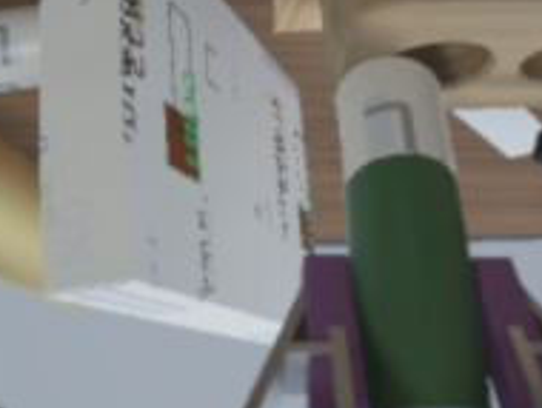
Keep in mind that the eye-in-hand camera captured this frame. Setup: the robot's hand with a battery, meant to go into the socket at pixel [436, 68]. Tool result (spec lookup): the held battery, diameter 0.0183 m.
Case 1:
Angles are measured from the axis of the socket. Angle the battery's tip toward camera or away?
toward
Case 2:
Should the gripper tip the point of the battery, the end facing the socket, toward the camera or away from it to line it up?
Toward the camera
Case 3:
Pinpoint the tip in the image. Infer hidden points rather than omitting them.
[388, 94]
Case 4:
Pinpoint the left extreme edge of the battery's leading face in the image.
[337, 102]
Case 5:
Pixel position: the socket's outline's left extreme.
[380, 76]
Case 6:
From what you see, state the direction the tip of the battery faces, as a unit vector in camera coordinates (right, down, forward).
[0.02, -0.83, 0.56]
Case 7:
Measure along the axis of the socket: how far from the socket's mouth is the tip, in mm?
4.7 mm
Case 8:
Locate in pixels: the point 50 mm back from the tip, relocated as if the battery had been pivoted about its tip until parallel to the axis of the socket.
[423, 378]
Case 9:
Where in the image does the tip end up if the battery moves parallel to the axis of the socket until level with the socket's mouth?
[384, 70]
